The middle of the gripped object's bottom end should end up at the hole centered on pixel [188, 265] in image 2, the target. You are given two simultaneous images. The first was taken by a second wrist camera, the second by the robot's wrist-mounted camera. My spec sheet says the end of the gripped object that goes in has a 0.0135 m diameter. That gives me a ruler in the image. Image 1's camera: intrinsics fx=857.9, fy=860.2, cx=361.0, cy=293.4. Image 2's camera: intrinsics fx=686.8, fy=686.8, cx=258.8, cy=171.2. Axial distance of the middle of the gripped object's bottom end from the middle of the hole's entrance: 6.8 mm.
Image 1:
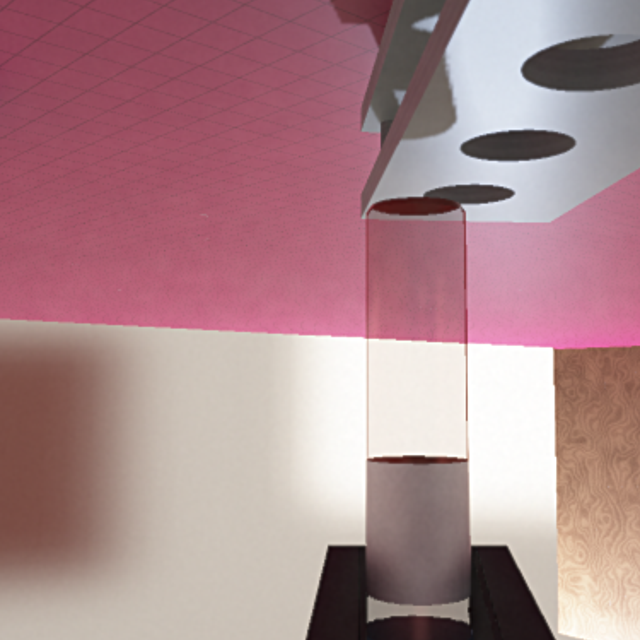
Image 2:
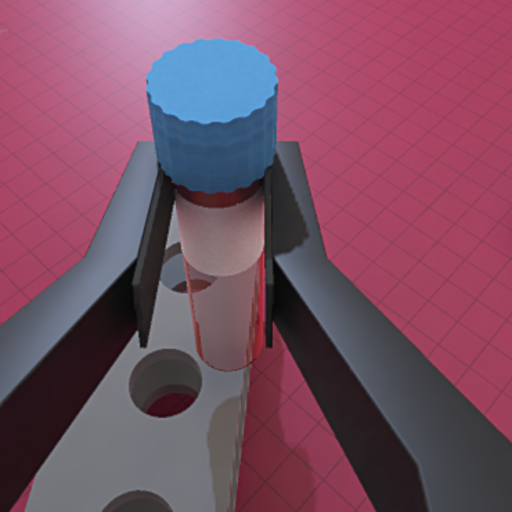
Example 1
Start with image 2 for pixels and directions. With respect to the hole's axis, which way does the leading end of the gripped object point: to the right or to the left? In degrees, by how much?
0°
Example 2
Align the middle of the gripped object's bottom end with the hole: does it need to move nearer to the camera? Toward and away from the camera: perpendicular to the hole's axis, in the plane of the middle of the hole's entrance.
no
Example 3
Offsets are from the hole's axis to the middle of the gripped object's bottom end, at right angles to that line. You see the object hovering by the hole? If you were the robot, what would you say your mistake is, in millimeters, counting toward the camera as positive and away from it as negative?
+24.4 mm
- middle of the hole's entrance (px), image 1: (468, 195)
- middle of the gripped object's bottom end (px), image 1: (415, 206)
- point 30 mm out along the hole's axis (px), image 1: (471, 380)
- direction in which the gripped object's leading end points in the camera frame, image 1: [0.00, -0.99, 0.11]
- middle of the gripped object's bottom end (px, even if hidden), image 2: (229, 342)
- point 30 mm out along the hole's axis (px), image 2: (177, 178)
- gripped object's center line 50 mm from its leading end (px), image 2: (218, 173)
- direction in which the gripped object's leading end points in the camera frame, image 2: [0.00, 0.68, 0.74]
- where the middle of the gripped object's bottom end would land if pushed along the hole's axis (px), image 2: (230, 358)
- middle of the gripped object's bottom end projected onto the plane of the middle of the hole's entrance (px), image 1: (415, 157)
